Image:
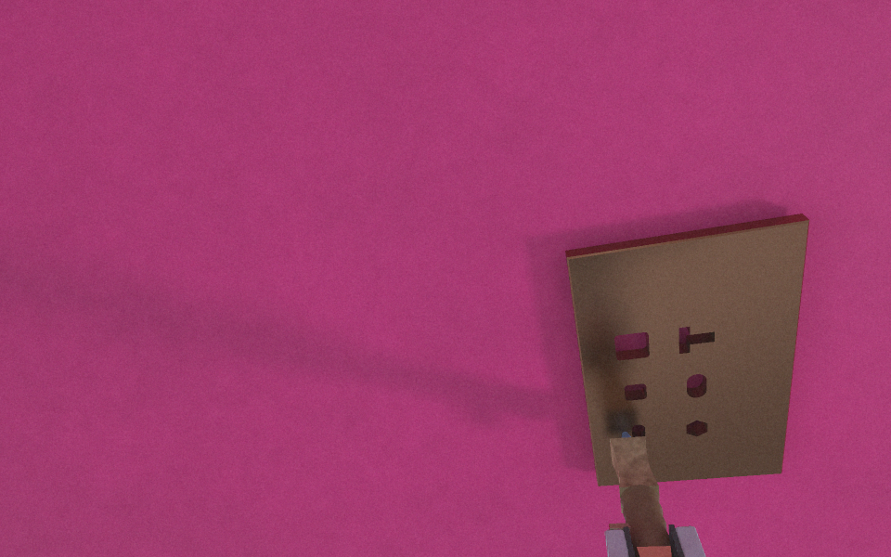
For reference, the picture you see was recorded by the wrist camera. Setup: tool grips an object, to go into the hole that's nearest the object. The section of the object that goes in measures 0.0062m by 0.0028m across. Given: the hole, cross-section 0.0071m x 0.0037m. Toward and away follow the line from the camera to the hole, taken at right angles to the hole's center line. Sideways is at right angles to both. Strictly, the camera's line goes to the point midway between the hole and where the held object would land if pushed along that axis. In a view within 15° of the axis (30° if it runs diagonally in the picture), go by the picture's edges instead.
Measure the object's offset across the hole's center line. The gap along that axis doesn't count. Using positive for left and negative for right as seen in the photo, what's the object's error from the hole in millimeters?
+3.9 mm
